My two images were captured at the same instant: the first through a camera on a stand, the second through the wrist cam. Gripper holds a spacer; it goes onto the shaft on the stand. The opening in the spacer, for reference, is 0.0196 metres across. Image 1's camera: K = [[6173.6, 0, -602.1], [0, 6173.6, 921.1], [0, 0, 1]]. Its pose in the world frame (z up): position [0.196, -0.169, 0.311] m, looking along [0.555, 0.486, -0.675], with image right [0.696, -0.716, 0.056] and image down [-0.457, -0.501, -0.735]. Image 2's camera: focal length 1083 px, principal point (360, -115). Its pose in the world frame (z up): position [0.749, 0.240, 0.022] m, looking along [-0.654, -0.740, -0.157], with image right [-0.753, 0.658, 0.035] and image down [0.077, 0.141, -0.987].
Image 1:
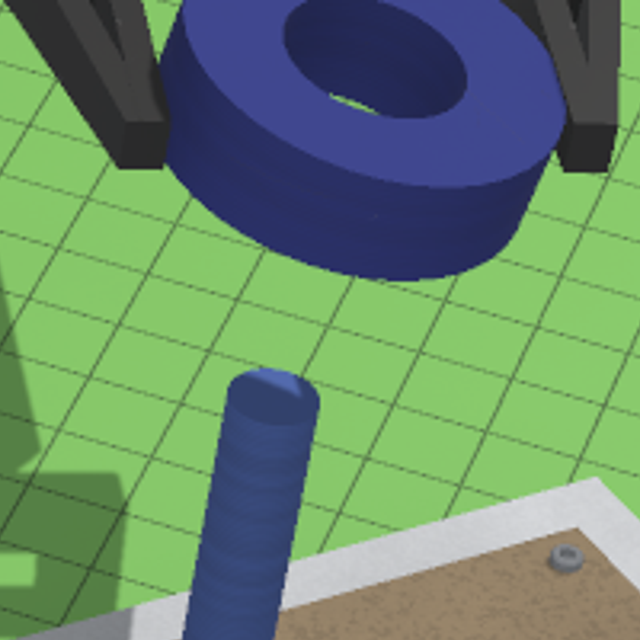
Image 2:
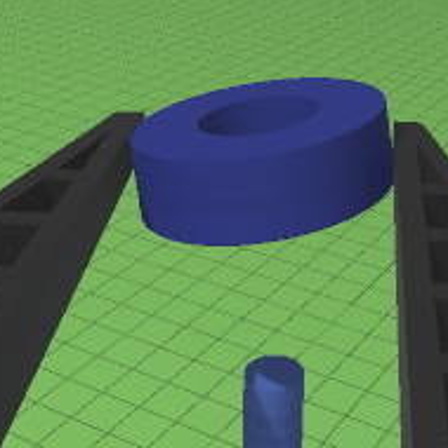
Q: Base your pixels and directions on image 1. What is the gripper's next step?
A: Swing the spacer's top 10° to the left, pivoting on its bottom. Then guide it straight on.
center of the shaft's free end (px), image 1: (274, 396)
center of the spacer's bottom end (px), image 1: (334, 152)
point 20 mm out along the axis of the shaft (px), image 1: (303, 244)
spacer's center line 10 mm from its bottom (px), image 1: (366, 76)
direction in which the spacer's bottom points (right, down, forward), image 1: [-0.22, 0.68, 0.70]
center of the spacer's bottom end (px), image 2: (269, 191)
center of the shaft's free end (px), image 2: (274, 372)
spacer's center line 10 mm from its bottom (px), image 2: (261, 131)
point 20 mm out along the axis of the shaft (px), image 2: (276, 259)
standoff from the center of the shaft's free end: 31.6 mm
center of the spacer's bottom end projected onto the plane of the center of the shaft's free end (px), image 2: (265, 372)
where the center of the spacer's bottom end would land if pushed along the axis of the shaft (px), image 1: (287, 396)
